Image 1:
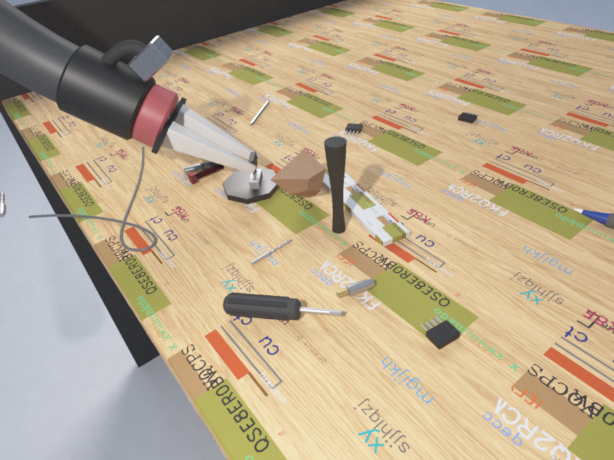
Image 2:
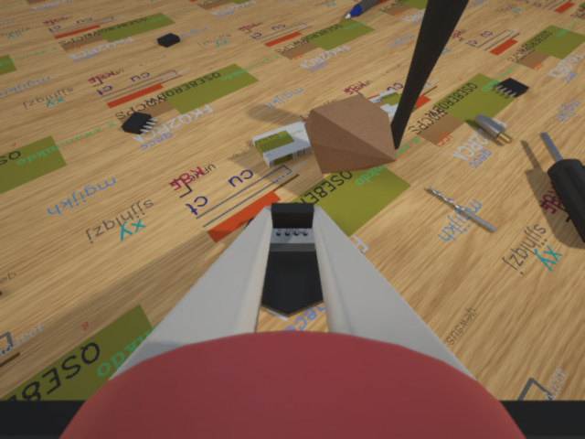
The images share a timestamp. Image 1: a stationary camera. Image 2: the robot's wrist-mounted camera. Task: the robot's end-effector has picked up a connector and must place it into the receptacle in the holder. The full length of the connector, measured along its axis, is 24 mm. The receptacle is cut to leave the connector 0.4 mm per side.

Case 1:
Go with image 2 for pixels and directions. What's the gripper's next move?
It's lined up and straight, so guide it straight in.
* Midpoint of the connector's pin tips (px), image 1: [255, 174]
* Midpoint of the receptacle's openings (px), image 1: [255, 175]
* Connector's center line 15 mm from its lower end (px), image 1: [253, 163]
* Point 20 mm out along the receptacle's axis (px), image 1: [252, 160]
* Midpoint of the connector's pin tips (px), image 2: [292, 232]
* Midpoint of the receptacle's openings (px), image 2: [291, 233]
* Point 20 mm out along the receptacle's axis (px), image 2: [291, 214]
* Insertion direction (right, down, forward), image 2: [0.00, 0.55, 0.84]
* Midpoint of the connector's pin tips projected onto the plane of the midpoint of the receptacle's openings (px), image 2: [292, 233]
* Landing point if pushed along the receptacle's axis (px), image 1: [255, 175]
